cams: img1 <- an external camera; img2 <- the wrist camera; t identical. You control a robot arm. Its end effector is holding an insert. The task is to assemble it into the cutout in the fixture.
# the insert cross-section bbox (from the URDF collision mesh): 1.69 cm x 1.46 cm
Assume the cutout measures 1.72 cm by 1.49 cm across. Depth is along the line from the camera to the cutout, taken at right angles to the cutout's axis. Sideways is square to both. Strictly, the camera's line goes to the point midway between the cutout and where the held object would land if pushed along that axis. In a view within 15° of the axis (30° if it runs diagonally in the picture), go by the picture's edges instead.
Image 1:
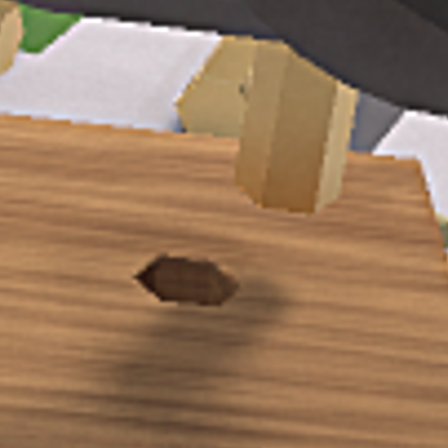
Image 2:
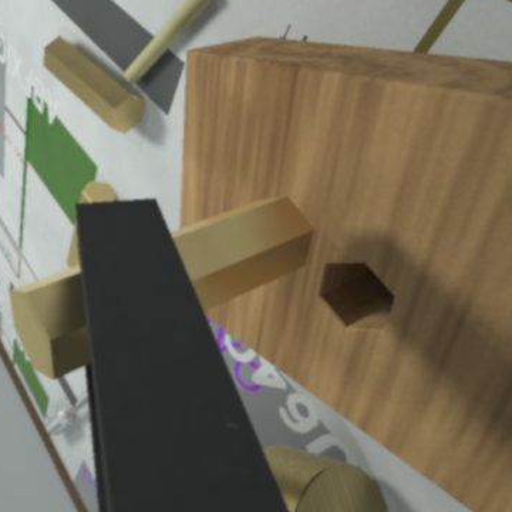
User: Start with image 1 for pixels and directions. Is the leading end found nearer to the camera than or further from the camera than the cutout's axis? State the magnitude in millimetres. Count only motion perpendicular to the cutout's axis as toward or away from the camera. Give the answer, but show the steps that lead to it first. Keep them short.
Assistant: Image 1: leading end at x=285, y=193, cutout at x=187, y=280
Image 2: leading end at x=281, y=231, cutout at x=354, y=296
Let g be the gap along the axis, d the offset away from image 1's camera, and s the offset to the right in image 1
s ≈ 12.9 mm
In image 1 it looks 16.1 mm out along the axis: 0.89 g + 0.45 d - 0.01 s = 16.1
In image 2 it looks -18.0 mm across the axis (down is positive): -0.88 d - 0.47 s = -18.0
Solving: g = 11.4 mm, d = 13.6 mm
So: 13.6 mm further

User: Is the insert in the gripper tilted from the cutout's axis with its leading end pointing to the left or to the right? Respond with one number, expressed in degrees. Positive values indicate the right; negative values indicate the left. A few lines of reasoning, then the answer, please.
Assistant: Leading end at x=285, y=193
20 mm back along its center line: x=305, y=77
If it were straight, that would be at x=305, y=77
The difference has a component of 0.7 px to the right
At about 6.46 px/mm, that's 0.7 / 6.46 = 0.1 mm
Its back end leans asin(0.1 / 20) = 0° that way
So: 0

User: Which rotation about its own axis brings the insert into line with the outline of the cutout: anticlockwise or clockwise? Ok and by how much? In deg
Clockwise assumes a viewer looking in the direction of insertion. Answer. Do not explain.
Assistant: 2° anticlockwise

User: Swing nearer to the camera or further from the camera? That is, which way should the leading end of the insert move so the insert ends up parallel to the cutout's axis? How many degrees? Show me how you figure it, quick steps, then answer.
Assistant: Leading end at x=285, y=193
20 mm back along its center line: x=305, y=77
If it were straight, that would be at x=305, y=77
The difference has a component of 0.2 px further from the camera
At about 2.43 px/mm, that's 0.2 / 2.43 = 0.1 mm
Its back end leans asin(0.1 / 20) = 0° that way
So: 0°

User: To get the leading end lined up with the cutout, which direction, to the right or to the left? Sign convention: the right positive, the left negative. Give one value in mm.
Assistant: -12.9

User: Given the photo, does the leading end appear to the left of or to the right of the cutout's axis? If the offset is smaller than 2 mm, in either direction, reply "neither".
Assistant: right

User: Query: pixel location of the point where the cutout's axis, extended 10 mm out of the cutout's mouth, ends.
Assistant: x=196, y=223

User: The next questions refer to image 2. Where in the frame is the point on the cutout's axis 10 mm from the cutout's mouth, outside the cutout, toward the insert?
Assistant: x=322, y=313

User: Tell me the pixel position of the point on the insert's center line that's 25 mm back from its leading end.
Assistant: x=188, y=269

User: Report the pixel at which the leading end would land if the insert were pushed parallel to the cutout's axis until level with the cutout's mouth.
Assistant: x=318, y=216

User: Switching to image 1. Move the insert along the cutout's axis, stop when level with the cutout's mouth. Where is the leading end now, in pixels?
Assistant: x=274, y=256
